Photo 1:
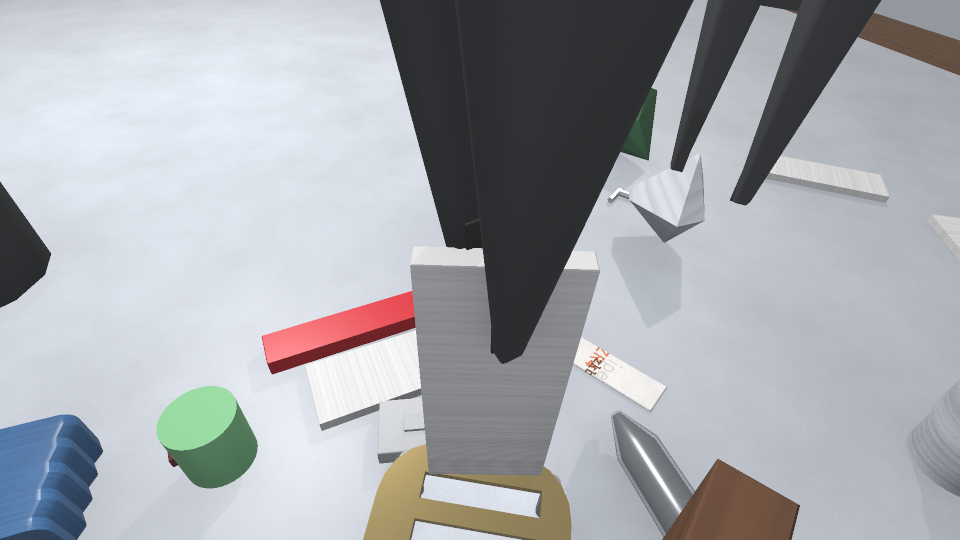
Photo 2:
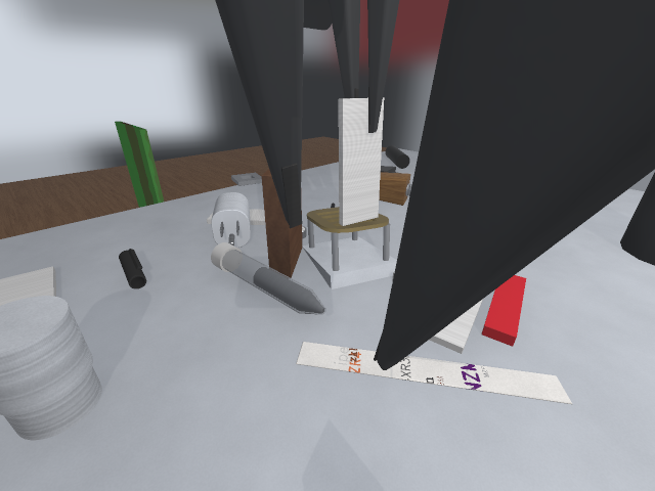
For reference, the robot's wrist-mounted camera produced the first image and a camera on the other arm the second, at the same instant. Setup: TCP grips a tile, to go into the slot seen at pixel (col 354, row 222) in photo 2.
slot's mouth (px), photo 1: (480, 494)
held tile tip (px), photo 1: (484, 466)
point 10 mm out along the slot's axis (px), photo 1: (480, 482)
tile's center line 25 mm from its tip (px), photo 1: (489, 422)
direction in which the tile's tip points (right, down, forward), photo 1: [-0.04, 0.71, 0.71]
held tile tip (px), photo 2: (359, 220)
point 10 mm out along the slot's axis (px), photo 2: (354, 209)
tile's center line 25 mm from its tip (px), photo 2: (359, 187)
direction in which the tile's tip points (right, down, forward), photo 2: [0.02, 0.90, 0.43]
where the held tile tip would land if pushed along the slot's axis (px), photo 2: (359, 224)
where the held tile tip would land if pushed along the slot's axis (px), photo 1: (484, 469)

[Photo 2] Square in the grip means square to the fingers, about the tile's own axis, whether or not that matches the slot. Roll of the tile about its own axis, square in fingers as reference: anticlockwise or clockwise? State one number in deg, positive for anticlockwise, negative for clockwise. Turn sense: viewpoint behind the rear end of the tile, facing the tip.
-29

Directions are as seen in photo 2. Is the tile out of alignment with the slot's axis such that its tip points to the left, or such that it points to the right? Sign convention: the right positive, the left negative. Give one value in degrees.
-1

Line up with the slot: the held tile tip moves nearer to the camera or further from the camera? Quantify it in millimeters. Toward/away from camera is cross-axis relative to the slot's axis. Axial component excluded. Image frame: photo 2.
6.0 mm further

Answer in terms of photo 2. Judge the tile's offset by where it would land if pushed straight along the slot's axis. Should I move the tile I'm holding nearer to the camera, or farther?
I should move it farther.

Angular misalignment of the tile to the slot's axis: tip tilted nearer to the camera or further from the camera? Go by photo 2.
further

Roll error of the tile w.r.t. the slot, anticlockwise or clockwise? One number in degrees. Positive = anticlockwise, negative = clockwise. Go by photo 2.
9
